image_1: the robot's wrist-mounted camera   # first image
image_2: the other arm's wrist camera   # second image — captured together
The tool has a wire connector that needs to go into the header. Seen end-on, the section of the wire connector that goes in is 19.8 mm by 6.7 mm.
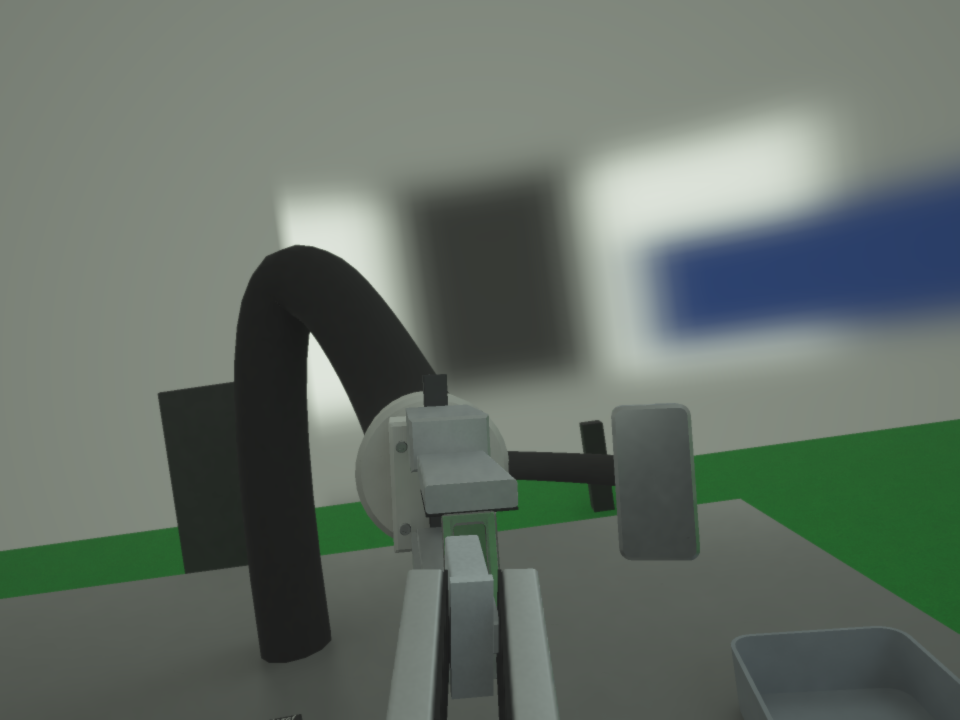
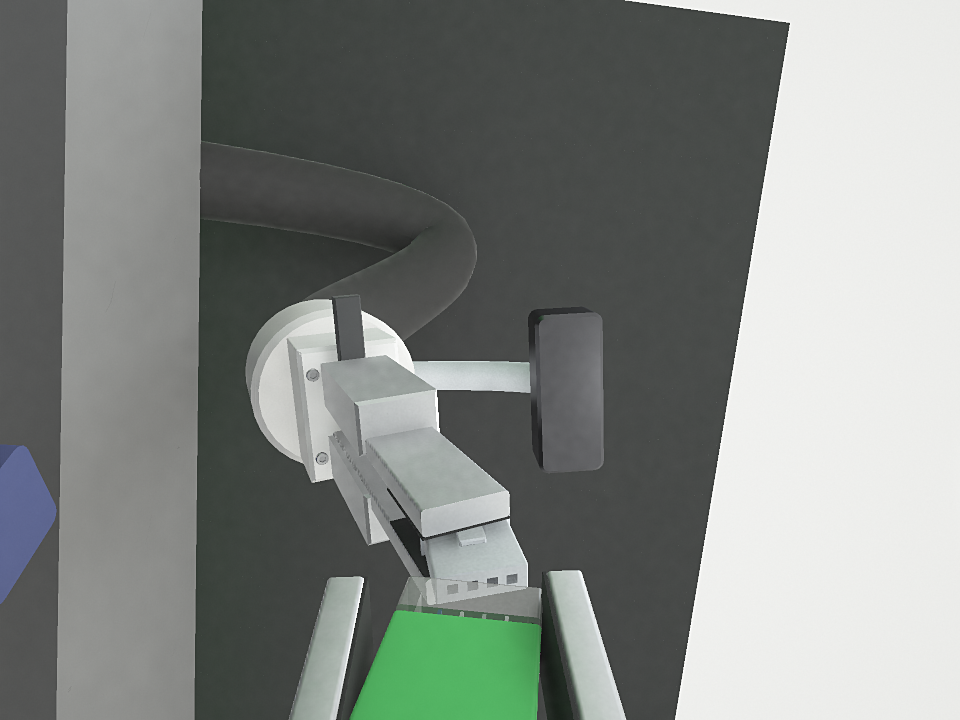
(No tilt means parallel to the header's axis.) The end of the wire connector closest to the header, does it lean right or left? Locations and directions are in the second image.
It leans right.

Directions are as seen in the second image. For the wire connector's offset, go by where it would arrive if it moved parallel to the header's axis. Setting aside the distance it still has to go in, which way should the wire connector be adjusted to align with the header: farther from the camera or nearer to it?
Nearer
